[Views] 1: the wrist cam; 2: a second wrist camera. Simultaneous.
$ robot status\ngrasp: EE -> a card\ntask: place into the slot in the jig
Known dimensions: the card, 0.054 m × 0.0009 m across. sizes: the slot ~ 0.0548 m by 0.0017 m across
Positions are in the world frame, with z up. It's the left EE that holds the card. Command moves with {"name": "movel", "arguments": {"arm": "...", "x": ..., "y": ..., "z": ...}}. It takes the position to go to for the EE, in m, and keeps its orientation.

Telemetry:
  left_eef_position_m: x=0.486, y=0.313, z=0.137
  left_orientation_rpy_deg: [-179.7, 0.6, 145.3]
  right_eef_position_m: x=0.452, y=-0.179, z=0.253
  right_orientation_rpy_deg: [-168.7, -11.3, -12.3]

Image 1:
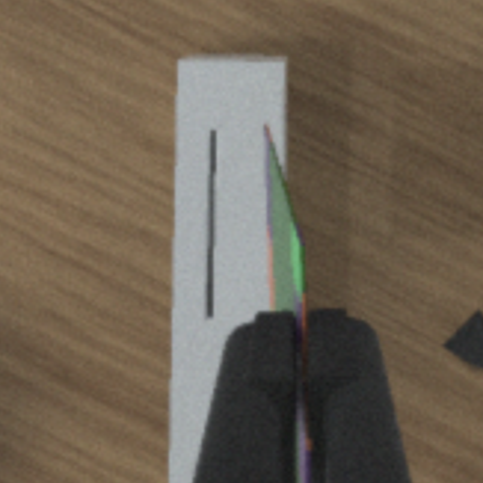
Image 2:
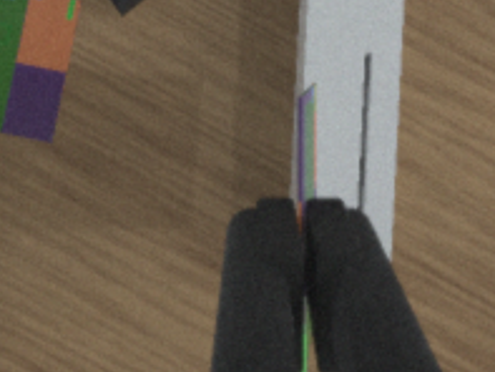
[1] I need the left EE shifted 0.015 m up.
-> {"name": "movel", "arguments": {"arm": "left", "x": 0.486, "y": 0.313, "z": 0.152}}
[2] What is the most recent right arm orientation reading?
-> [-168.7, -11.3, -12.3]
